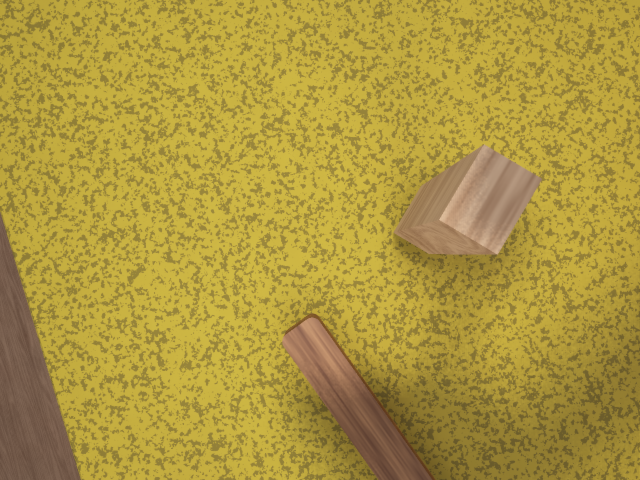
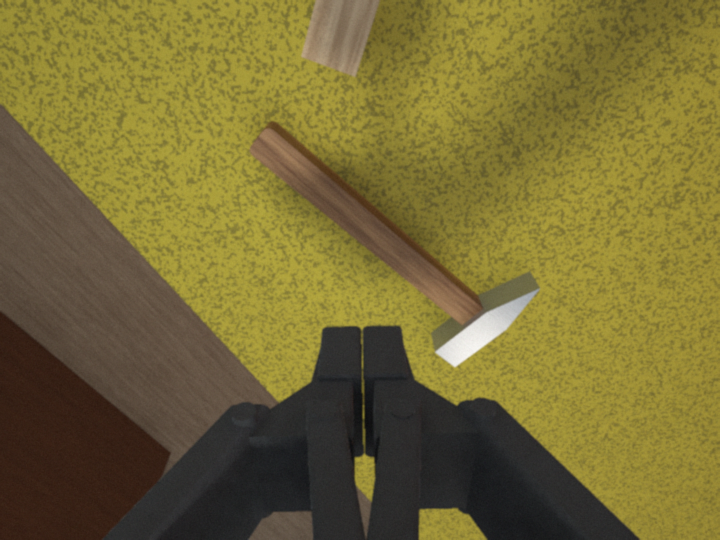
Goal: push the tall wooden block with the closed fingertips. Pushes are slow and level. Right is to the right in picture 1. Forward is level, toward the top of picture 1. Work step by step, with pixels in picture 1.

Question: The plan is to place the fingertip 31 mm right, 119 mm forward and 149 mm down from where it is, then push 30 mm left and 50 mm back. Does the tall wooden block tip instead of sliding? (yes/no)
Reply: Center of mass: (450, 212)
Path: (538, 76) to (464, 201)
The push is 105 mm up, and the edge of the base is 17 mm past the center of mass.
Tipping takes table friction over about 0.2, and most tables have more.
Answer: yes
